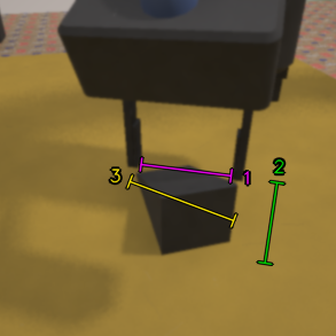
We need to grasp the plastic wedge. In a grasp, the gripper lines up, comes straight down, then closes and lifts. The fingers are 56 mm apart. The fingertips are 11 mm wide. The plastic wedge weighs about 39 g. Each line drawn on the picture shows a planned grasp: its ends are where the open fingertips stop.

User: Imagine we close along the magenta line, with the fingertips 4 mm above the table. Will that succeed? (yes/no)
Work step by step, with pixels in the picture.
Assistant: Open fingertips: [141, 164] and [231, 175]
Way in: clear.
The fingers overlap it by 6 mm from their tips.
They meet a corner or a slope.
That's too steep for friction to hold.
Answer: no
